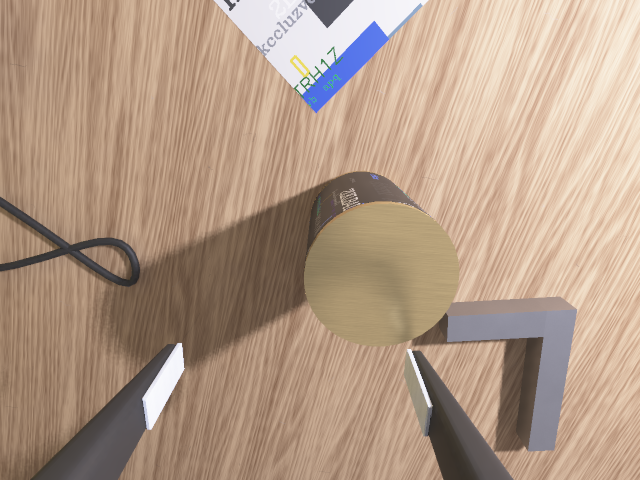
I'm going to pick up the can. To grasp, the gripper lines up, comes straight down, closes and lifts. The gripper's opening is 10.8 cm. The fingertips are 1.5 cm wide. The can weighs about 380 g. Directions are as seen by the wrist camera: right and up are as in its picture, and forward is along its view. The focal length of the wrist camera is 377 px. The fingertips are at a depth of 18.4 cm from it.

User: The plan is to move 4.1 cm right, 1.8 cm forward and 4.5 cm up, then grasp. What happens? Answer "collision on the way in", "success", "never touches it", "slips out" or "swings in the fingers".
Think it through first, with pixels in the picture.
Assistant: Open fingertips: (271, 260) and (472, 266)
Their height above the table: 8.7 cm
Way in: clear.
The fingers overlap it by 2.3 cm from their tips.
Width at the pads: 7.3 cm
Once gripped, the pads press on it head-on.
Weight: about 380 g
Center of mass: (367, 243), 0.2 cm horizontally from the middle of where it's gripped
The pads can hold that.
Answer: success
